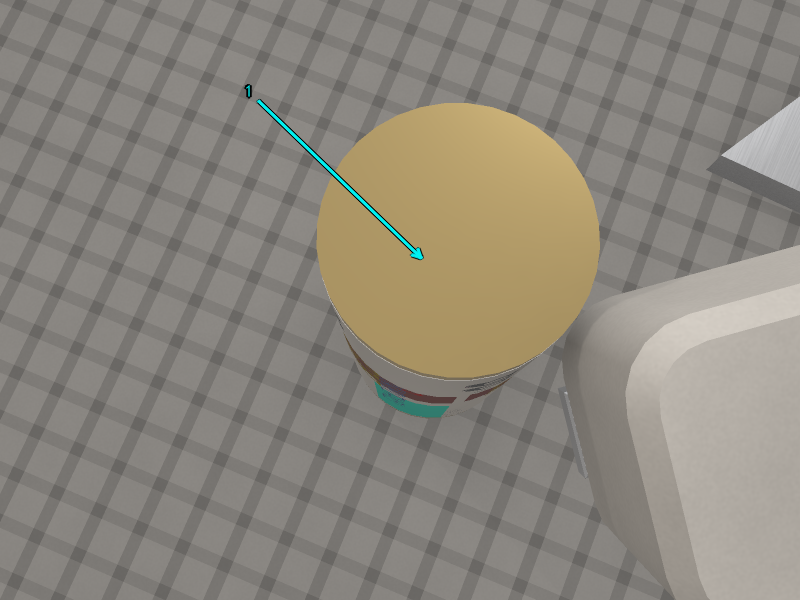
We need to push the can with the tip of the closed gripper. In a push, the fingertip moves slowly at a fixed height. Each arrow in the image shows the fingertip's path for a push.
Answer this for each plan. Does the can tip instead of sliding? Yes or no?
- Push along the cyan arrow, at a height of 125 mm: Yes
